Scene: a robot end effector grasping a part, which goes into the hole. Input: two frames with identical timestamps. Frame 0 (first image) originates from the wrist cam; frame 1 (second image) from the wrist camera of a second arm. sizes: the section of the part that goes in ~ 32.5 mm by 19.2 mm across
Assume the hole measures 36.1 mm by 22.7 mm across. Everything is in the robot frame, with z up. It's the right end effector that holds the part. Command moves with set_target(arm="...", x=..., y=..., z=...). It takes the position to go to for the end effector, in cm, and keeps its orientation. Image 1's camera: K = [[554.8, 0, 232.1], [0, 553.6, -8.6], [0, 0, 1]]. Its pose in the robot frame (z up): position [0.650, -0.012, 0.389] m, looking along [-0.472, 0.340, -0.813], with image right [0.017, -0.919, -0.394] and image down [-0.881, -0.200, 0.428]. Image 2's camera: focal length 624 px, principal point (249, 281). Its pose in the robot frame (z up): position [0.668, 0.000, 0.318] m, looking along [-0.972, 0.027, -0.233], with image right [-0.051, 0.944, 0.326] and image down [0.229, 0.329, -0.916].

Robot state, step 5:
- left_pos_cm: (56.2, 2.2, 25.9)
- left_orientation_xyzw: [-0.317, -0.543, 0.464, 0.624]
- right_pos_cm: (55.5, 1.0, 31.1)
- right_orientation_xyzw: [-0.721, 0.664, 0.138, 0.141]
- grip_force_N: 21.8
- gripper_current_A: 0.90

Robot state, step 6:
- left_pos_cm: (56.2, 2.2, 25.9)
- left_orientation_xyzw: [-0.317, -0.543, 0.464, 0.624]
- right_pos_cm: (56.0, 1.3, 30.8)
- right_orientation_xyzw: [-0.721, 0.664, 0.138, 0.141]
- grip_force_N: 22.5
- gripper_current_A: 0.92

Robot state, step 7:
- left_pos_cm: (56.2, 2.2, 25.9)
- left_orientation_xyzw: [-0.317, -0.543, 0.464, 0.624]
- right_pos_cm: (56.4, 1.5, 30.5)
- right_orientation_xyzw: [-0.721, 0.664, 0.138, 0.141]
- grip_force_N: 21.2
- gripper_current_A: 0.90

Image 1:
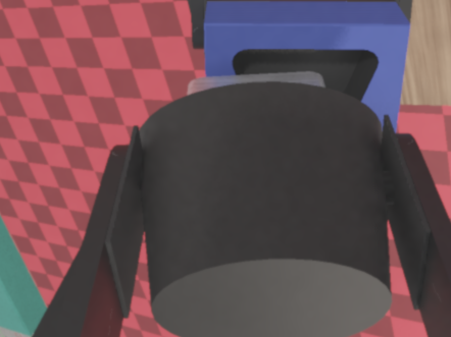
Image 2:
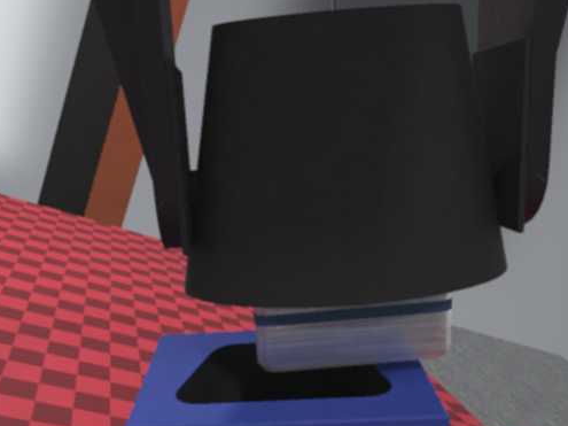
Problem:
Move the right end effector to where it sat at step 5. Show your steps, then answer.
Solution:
Now at (56.4, 1.5, 30.5)
Move by (-0.9, -0.5, 0.6)
x: 56.4 - 0.9 = 55.5
y: 1.5 - 0.5 = 1.0
z: 30.5 + 0.6 = 31.1
Final answer: set_target(arm="right", x=55.5, y=1.0, z=31.1)
